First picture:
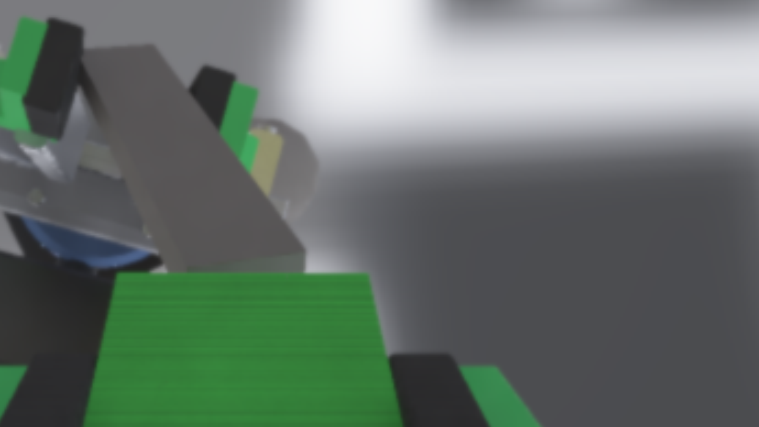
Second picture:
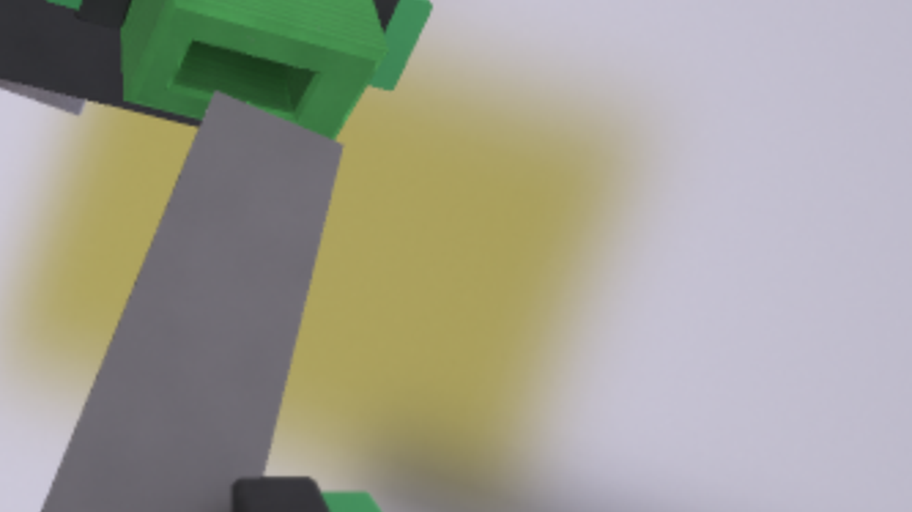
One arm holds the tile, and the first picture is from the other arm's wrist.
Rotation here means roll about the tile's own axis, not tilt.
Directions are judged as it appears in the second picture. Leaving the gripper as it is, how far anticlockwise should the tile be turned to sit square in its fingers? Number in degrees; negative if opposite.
+17
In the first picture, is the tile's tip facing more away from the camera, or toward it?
Toward
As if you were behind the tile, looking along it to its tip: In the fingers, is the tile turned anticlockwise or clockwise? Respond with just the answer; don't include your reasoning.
Clockwise
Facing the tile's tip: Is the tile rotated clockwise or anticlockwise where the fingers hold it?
Anticlockwise
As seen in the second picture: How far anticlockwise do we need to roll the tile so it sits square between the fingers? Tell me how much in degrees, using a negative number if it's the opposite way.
+17
